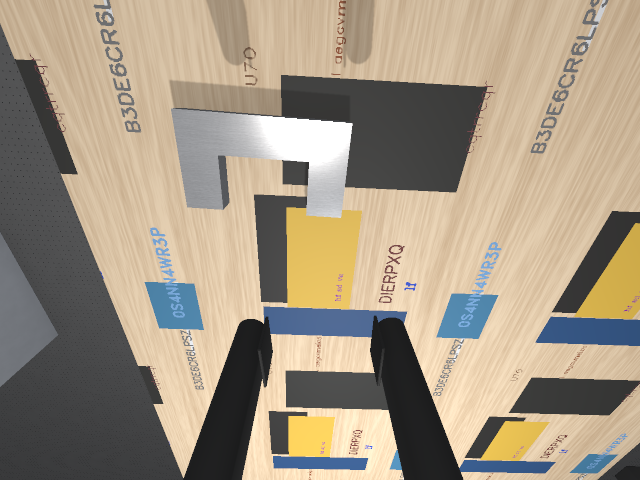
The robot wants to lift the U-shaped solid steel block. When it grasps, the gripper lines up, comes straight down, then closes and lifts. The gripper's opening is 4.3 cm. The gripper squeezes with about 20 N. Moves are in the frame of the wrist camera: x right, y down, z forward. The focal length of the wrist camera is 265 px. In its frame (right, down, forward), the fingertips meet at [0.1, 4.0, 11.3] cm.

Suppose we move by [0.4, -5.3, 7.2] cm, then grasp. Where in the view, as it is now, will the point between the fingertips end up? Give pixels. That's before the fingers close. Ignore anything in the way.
[326, 222]

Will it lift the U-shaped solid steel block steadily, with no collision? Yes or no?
No

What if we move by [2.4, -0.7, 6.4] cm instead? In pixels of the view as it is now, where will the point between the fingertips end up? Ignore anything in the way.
[356, 290]

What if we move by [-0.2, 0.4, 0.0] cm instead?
[317, 343]
